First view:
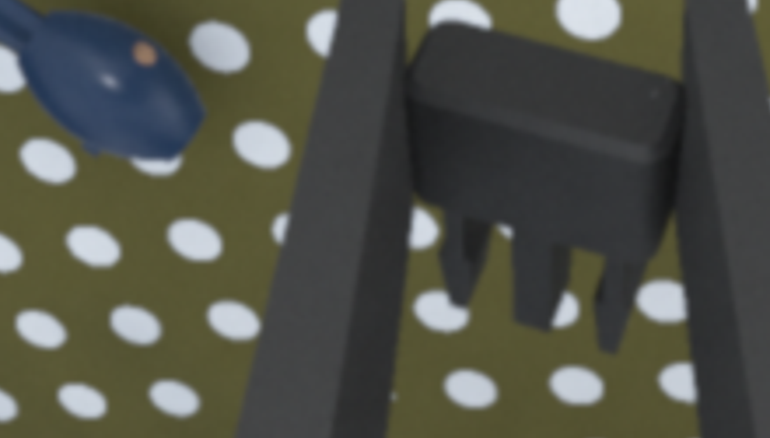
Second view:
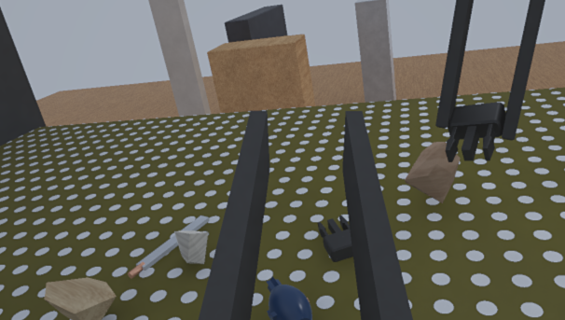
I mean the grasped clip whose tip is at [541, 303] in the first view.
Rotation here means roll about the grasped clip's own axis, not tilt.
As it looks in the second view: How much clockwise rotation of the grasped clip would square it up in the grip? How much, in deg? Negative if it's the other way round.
19
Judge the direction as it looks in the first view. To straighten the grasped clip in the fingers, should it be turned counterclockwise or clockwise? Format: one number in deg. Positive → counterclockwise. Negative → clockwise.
19
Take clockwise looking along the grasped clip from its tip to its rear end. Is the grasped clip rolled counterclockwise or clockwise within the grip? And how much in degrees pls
19° counterclockwise
